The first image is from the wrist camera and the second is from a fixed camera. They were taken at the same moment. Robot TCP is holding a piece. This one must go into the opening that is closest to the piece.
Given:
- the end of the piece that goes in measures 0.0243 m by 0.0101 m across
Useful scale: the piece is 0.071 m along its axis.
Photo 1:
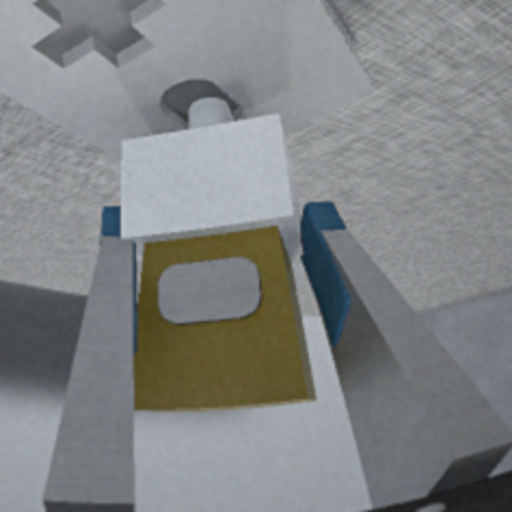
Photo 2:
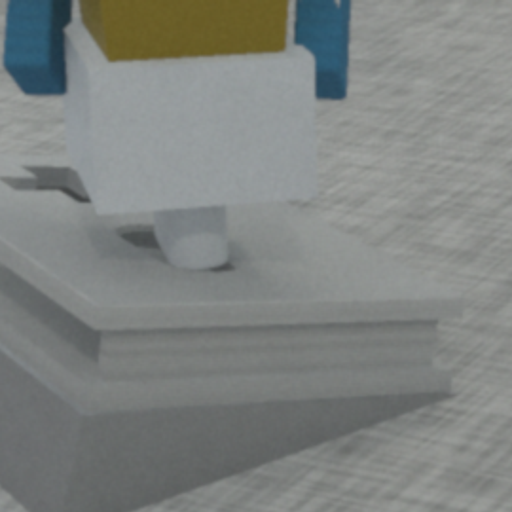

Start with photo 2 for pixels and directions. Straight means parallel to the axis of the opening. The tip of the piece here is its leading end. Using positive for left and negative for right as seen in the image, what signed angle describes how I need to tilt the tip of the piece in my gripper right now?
9°
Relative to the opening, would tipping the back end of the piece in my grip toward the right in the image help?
Yes
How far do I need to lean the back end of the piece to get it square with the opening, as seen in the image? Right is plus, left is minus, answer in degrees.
9°
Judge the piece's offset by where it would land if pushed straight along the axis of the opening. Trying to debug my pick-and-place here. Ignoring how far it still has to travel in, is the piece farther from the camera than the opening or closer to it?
Closer
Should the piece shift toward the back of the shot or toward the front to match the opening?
Toward the back
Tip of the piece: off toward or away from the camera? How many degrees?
Away, 3°
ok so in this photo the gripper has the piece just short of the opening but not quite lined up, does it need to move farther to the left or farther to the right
farther to the left
